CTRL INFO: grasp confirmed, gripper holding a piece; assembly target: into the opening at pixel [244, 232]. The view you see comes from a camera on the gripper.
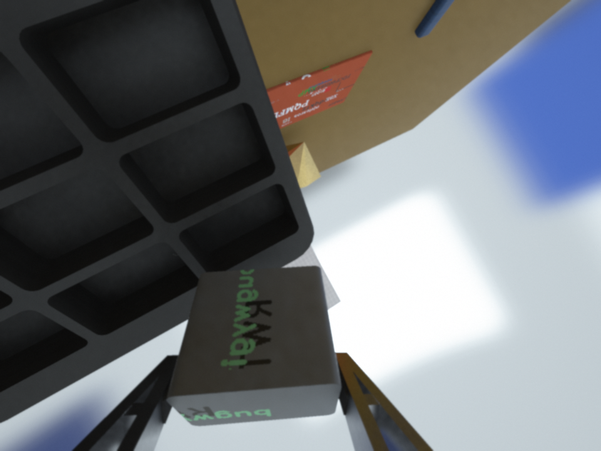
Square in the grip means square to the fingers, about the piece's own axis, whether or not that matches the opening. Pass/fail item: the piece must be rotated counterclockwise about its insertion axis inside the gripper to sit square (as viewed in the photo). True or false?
False
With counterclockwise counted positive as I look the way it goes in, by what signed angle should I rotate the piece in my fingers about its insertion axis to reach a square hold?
-7°
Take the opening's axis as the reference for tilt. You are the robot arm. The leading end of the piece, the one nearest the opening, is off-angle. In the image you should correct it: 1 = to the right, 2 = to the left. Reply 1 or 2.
2
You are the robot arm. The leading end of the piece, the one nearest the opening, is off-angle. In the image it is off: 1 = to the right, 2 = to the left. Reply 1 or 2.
1
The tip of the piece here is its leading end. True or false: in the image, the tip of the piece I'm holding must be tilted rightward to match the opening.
False
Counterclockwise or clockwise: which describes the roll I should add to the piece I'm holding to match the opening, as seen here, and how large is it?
Counterclockwise, 15°.
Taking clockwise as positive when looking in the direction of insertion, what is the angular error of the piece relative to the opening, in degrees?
15°
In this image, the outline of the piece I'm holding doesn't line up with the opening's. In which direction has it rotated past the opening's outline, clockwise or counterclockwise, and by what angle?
Clockwise, 15°.
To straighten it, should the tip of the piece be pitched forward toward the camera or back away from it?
The tip should be pitched back away from the camera.
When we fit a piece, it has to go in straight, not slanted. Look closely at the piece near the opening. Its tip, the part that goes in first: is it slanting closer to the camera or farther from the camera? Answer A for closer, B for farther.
A
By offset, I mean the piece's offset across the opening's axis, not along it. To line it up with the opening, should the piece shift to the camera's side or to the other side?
the camera's side
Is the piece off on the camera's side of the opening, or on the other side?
the other side
